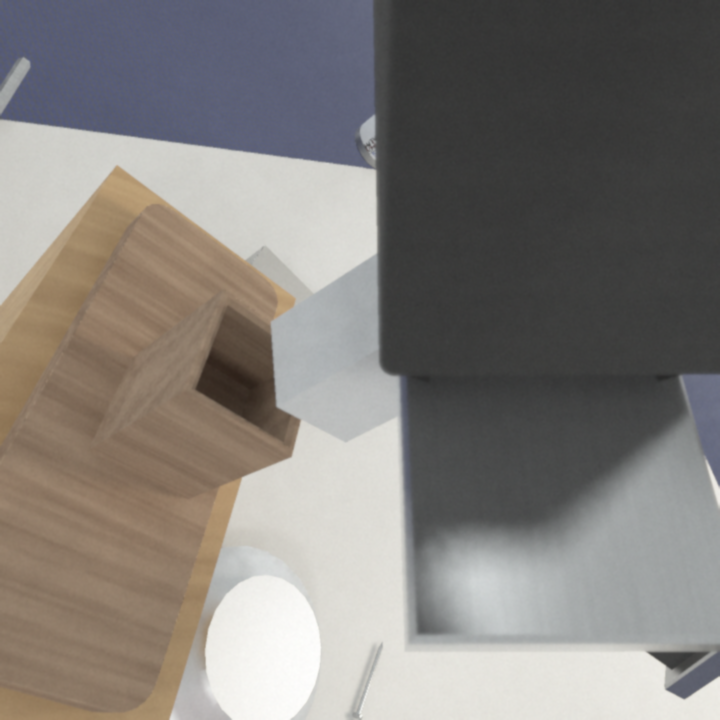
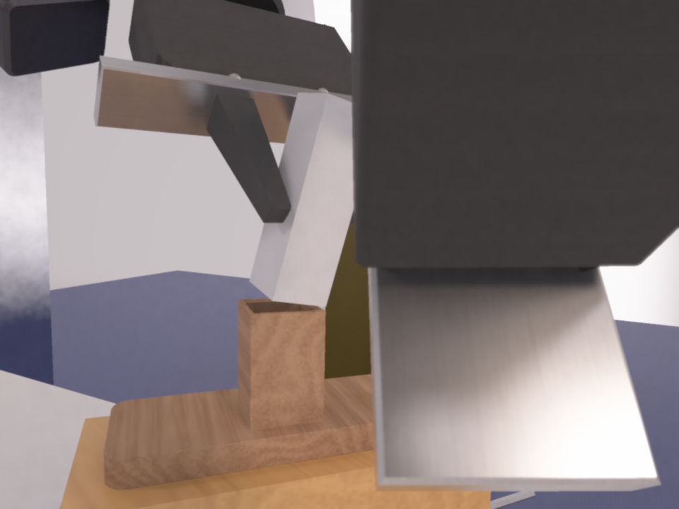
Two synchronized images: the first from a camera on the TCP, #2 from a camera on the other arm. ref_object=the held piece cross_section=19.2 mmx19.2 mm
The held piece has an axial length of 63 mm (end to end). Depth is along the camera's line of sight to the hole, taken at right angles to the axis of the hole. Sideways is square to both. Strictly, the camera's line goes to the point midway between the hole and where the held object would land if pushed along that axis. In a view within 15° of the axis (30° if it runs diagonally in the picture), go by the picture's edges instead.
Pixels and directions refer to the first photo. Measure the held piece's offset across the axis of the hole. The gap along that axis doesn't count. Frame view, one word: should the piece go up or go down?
up
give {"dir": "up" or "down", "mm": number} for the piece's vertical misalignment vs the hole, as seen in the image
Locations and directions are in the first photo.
{"dir": "down", "mm": 6.4}
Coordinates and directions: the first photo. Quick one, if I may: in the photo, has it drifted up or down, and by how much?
Down, 6.4 mm
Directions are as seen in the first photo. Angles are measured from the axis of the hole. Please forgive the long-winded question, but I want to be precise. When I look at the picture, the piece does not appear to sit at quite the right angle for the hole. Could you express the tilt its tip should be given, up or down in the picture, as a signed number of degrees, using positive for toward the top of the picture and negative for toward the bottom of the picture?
+2°
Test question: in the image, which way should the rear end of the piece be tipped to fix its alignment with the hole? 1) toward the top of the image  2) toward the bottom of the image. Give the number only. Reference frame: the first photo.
2
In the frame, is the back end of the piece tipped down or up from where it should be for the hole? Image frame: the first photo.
up
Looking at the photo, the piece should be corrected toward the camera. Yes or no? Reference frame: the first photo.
Yes
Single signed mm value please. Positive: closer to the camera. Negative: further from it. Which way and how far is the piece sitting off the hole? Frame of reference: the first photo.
-5.1
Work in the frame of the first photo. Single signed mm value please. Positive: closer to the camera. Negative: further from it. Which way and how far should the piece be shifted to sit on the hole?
5.1
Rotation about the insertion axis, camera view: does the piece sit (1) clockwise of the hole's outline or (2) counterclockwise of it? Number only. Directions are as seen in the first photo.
2
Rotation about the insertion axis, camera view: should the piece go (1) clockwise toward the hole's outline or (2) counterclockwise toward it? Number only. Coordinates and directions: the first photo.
1
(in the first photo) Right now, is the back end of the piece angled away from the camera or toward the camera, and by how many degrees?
Away from the camera, 14 degrees
